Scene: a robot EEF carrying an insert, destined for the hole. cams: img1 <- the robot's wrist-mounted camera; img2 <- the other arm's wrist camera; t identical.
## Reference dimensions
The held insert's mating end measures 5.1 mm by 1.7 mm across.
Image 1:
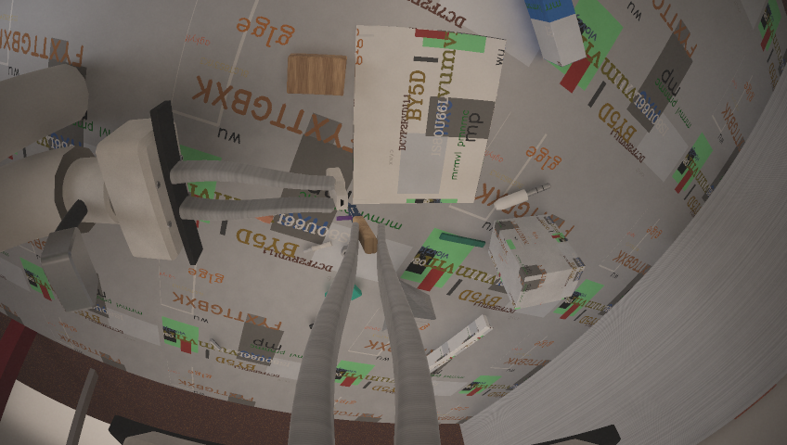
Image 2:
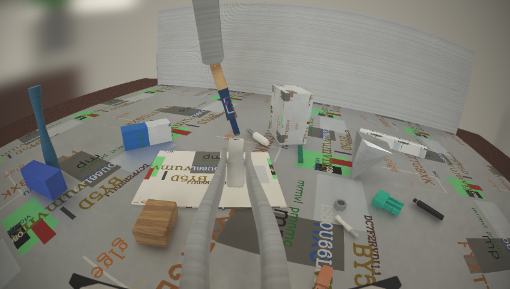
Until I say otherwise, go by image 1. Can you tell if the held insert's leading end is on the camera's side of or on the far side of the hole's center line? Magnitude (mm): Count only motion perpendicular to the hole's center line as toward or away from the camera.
Far side, 2 mm
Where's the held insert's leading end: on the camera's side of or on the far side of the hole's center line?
Far side
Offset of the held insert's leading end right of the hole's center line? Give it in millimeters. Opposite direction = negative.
4
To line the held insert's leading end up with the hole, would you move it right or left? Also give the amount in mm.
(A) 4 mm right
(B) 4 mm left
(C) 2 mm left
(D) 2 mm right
B
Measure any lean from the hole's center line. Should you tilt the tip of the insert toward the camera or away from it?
toward
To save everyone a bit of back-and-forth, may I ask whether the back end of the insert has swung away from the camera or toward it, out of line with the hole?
Toward
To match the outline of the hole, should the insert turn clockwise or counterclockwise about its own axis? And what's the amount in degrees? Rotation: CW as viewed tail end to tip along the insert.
Hard to tell from this view: somewhere between 4° clockwise and 34° counterclockwise. A closer look or another angle would help.
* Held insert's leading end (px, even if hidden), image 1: (349, 205)
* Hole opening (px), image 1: (342, 202)
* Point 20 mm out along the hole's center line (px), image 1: (348, 219)
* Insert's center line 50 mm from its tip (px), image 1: (361, 228)
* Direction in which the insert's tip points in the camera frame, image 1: [-0.26, -0.30, 0.92]
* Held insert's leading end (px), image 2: (237, 135)
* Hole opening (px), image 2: (236, 139)
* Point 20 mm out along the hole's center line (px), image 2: (237, 114)
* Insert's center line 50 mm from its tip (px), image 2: (218, 75)
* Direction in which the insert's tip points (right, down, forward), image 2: [0.28, 0.90, 0.33]
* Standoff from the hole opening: 3 mm
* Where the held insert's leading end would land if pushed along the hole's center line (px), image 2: (237, 138)
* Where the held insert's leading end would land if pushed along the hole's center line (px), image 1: (348, 203)
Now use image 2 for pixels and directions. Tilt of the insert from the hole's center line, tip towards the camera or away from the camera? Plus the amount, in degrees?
Away, 5°
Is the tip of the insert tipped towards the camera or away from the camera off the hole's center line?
Away
